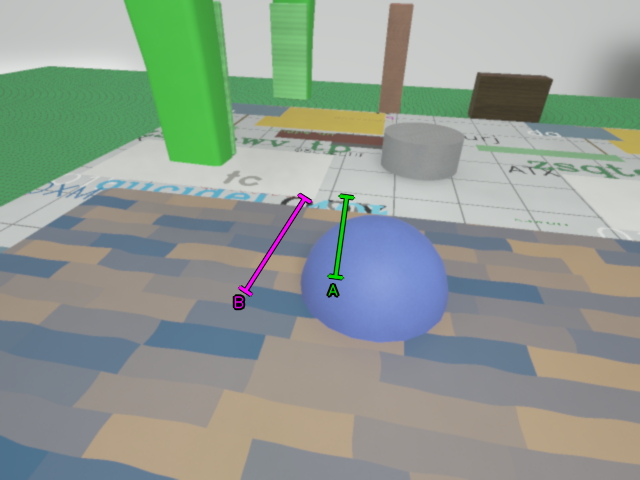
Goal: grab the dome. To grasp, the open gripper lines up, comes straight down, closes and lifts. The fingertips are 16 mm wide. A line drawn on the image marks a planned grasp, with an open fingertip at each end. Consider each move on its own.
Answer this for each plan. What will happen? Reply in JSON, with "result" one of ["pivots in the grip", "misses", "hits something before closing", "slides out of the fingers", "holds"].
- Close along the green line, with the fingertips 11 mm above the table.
{"result": "hits something before closing"}
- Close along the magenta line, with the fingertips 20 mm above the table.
{"result": "misses"}
